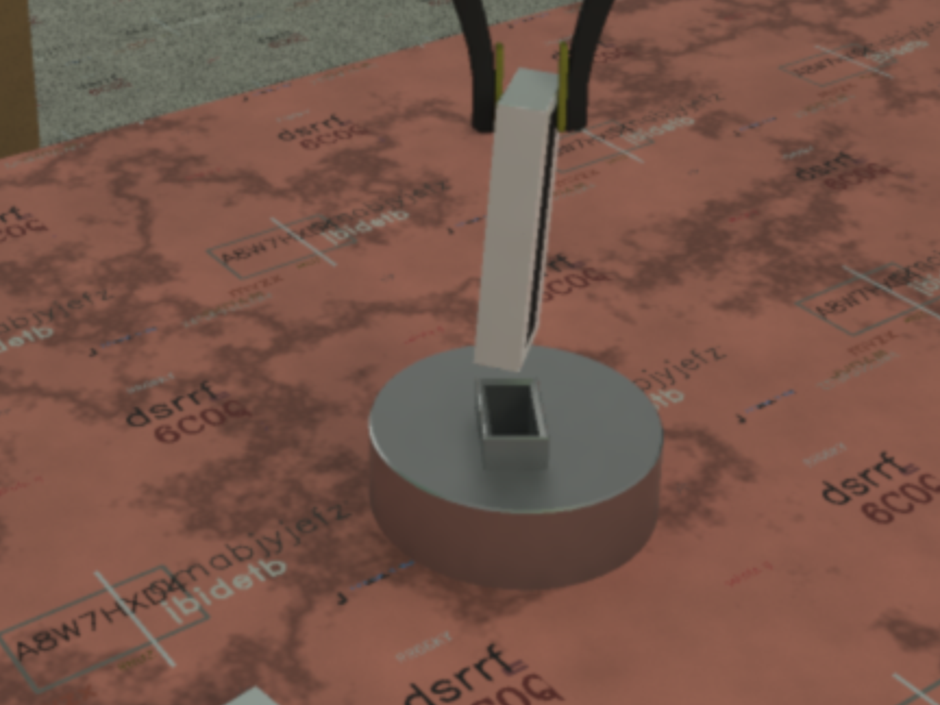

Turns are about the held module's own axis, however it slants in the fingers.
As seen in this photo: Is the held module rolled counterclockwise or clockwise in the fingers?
clockwise
